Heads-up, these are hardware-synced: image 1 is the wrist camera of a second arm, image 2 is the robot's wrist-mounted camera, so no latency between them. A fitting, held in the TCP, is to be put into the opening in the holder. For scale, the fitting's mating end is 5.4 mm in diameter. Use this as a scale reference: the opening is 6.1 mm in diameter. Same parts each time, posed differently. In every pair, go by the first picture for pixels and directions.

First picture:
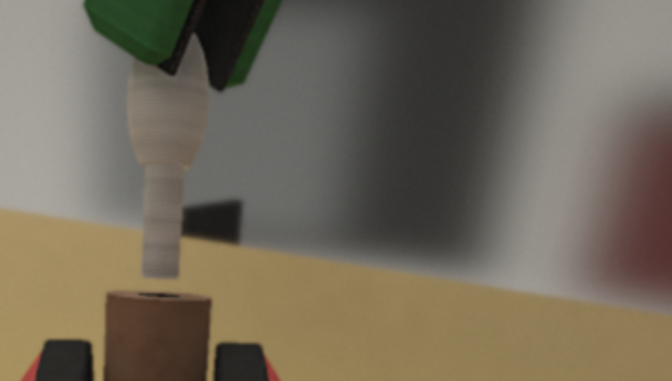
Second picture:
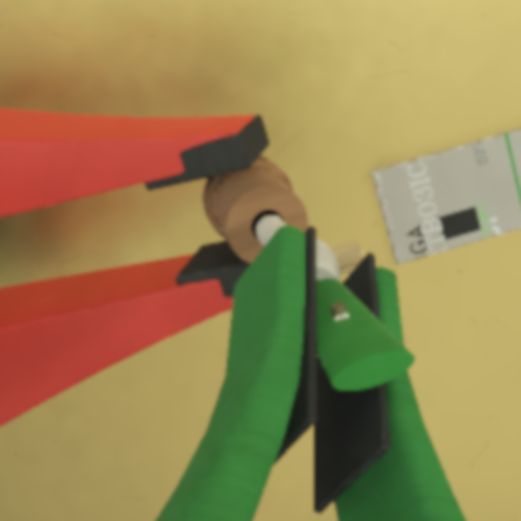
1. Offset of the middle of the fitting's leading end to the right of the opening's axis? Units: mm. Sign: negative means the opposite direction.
0.0
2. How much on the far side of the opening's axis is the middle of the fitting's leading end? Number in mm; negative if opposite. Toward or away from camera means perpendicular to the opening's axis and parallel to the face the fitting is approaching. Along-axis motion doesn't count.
0.0
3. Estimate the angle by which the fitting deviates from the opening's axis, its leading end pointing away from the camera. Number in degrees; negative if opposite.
0

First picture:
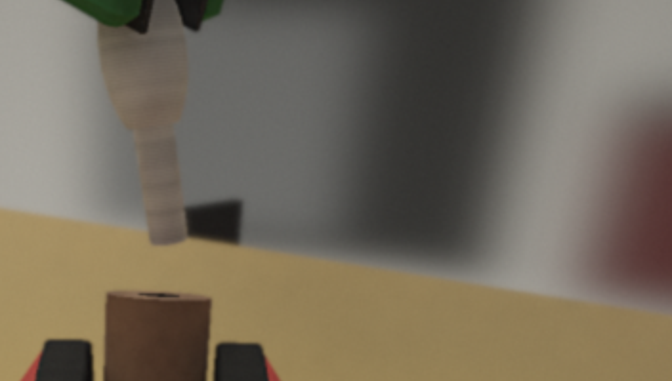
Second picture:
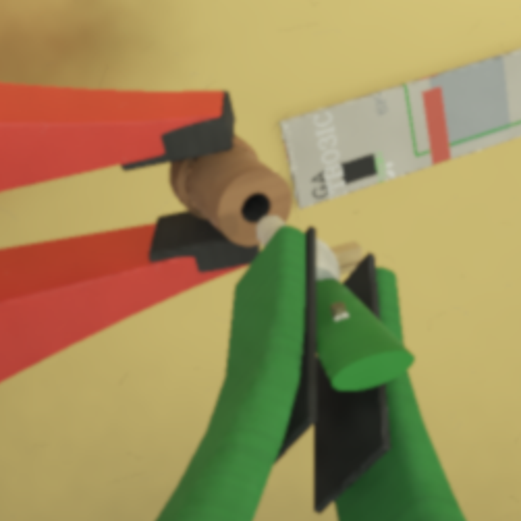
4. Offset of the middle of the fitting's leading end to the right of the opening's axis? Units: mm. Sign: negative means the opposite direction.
+1.0
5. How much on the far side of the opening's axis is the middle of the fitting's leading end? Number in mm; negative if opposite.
-0.9
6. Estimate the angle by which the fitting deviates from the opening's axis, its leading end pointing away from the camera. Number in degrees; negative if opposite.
+12

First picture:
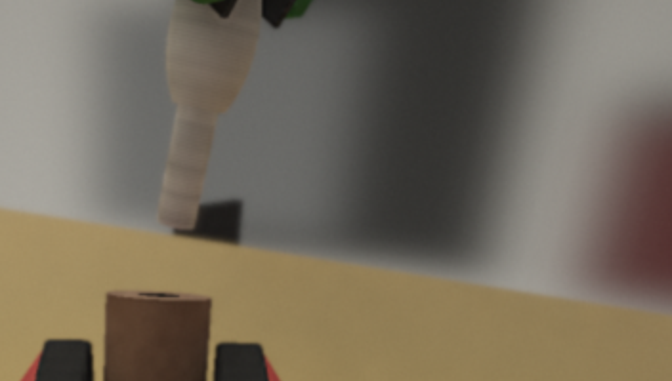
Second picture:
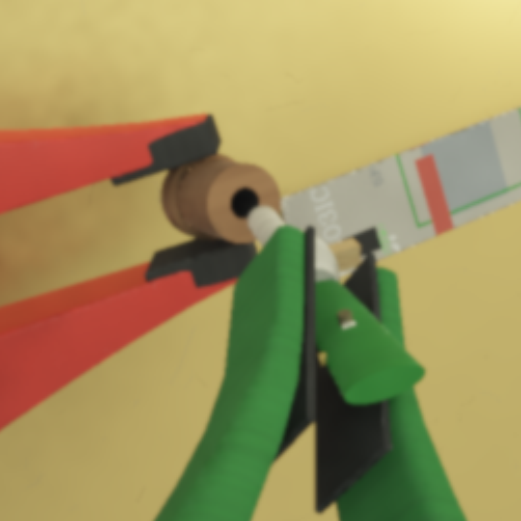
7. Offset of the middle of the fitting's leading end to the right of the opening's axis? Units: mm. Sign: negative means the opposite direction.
+1.7
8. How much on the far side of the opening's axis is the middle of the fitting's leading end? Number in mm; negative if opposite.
-1.6
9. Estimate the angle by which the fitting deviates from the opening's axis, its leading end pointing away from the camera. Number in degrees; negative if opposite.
+14

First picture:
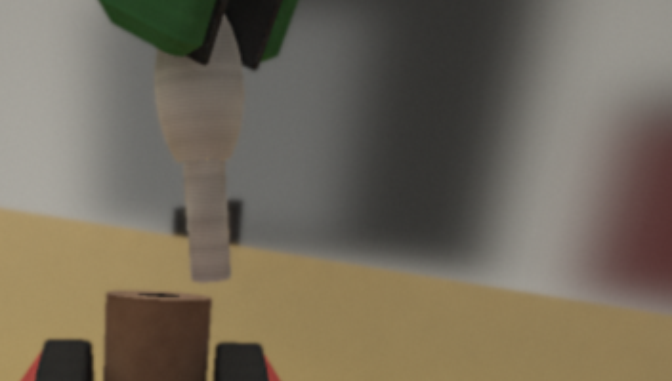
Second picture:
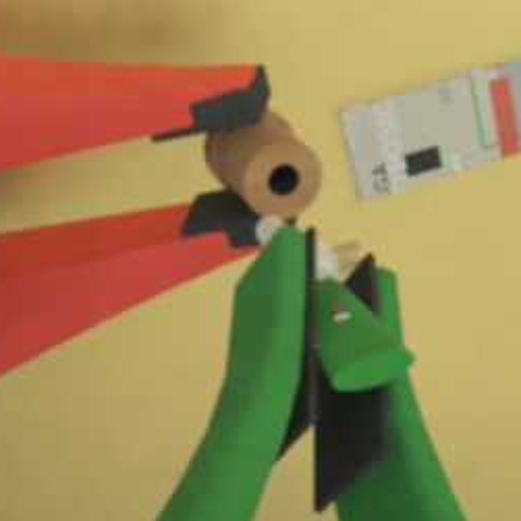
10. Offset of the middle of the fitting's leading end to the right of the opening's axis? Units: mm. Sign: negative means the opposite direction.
+7.1
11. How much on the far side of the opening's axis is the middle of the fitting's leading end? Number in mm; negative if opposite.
-5.1
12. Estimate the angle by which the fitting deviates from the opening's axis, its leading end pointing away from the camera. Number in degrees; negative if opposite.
+6

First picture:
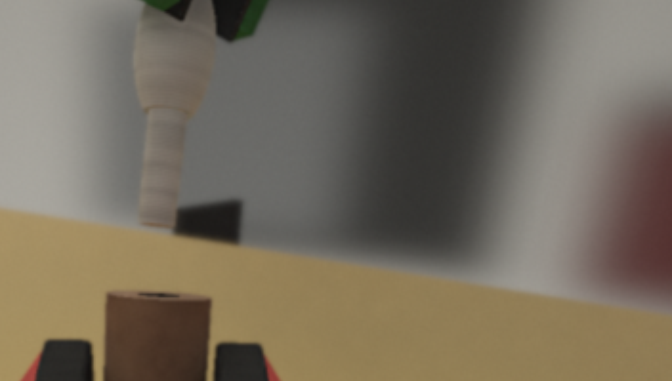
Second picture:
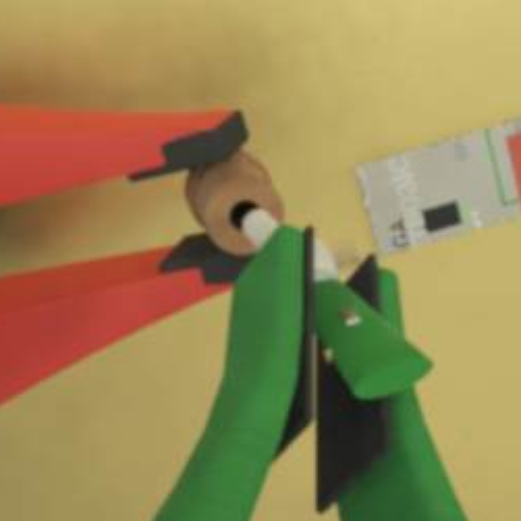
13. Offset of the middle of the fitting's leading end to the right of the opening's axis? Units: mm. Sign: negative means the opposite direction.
-0.9
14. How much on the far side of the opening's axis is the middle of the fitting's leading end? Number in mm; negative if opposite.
+0.7
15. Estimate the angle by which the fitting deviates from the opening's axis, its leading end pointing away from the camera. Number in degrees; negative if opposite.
-4

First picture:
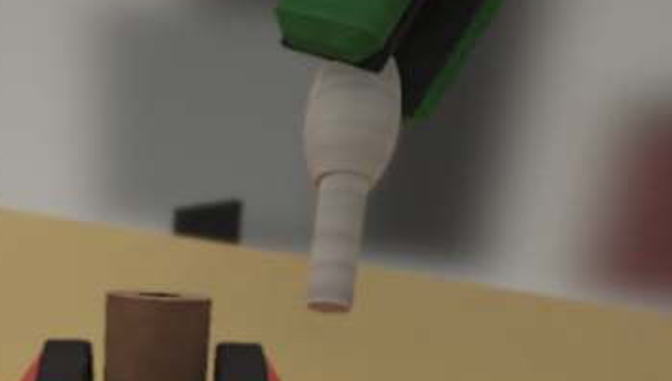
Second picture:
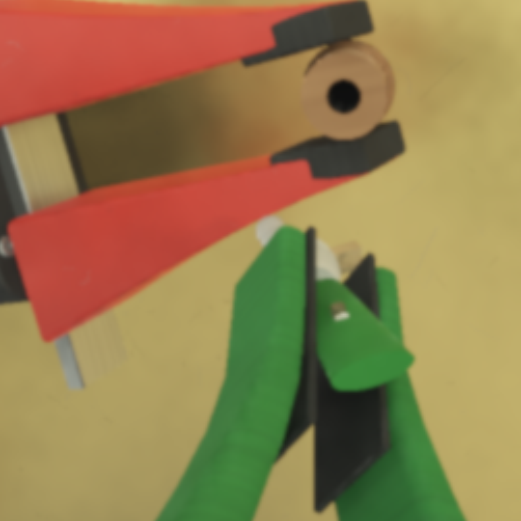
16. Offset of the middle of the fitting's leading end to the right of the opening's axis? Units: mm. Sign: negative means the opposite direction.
+21.6
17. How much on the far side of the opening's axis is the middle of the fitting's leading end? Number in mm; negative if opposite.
-16.5
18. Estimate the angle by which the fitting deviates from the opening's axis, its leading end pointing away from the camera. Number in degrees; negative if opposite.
-19
